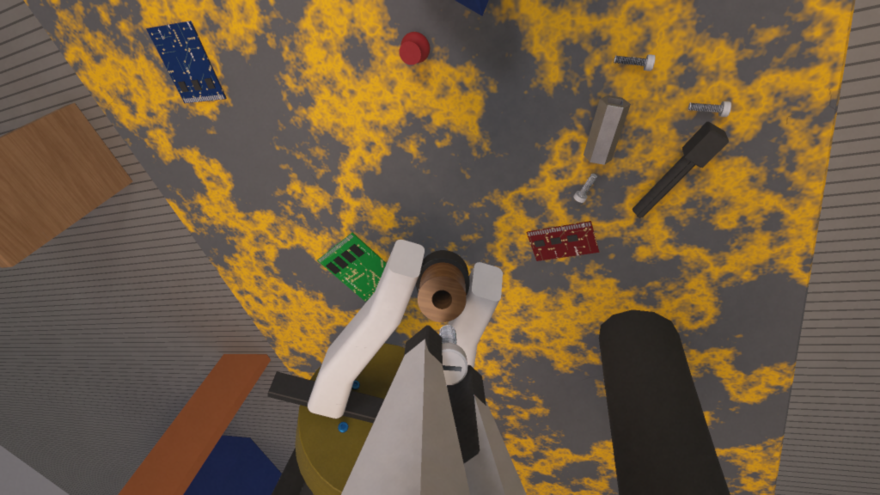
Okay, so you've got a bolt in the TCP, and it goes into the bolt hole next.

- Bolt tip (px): [447, 332]
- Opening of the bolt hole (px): [441, 299]
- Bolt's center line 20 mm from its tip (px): [448, 361]
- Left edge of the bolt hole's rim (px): [431, 299]
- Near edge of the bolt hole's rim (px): [442, 290]
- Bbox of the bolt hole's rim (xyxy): [431, 290, 452, 309]
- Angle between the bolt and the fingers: 9 degrees
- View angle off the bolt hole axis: 21 degrees
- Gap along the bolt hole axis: 4.2 mm
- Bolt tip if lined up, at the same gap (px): [441, 304]
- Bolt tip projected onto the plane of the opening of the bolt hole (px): [447, 326]
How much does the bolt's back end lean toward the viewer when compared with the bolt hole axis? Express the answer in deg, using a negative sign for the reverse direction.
3
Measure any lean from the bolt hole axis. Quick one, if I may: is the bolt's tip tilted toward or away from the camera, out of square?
Away
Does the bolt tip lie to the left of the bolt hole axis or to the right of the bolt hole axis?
Right
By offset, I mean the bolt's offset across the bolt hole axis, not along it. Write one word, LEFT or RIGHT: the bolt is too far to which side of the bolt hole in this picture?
RIGHT
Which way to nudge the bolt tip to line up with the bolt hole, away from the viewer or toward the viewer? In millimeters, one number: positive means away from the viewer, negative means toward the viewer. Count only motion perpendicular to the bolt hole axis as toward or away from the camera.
-8.6
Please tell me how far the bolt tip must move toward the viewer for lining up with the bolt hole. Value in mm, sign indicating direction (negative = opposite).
8.6
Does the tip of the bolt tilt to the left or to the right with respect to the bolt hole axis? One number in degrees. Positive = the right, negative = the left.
-1
